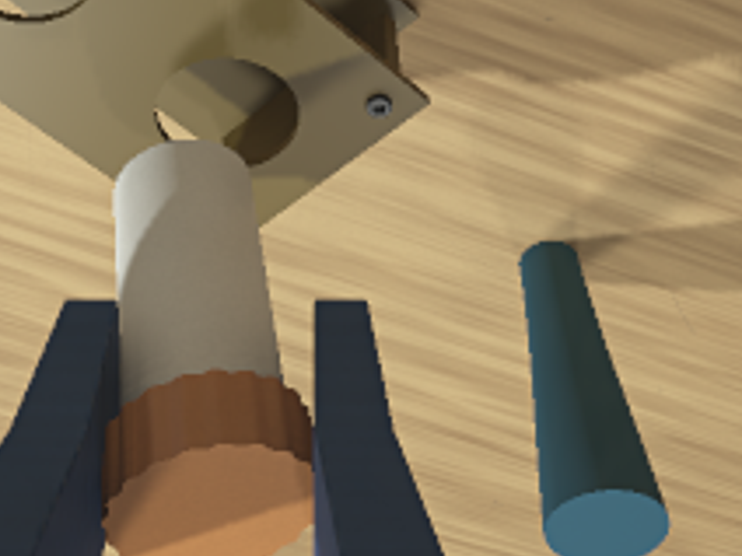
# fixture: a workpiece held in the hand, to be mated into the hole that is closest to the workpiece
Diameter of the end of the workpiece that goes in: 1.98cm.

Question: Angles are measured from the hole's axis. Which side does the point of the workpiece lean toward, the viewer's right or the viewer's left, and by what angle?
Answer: The viewer's left, 10°
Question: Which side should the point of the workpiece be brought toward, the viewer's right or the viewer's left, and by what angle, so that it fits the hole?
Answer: The viewer's right, 10°
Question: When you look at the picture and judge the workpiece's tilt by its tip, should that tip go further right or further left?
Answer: The tip should go further right.
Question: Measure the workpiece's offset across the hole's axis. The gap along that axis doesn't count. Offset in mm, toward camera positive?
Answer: -4.4 mm
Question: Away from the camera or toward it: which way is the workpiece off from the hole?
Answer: away
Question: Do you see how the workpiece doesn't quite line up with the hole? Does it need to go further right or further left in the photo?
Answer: It needs to go further right.
